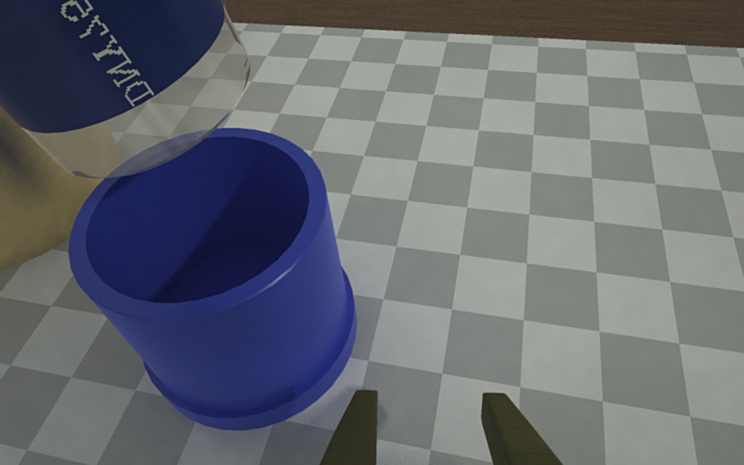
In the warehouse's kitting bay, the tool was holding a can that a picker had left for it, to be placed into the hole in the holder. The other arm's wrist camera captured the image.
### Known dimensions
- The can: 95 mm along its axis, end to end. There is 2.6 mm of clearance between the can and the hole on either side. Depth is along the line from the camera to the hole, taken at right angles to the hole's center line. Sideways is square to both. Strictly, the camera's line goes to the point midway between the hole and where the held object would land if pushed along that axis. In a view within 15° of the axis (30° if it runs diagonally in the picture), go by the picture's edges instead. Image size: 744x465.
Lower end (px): (156, 106)
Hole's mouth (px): (199, 208)
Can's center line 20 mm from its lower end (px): (100, 28)
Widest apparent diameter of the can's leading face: 198 px
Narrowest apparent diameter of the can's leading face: 96 px
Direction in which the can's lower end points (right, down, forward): [0.26, 0.61, 0.75]
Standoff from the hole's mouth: 0.0205 m
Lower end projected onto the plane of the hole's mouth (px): (186, 171)
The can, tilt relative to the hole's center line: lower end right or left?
Right
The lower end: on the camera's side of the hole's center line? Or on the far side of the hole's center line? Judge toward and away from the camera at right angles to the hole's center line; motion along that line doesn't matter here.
Far side
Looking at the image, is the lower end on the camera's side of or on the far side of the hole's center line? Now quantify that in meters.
Far side, 0.0147 m
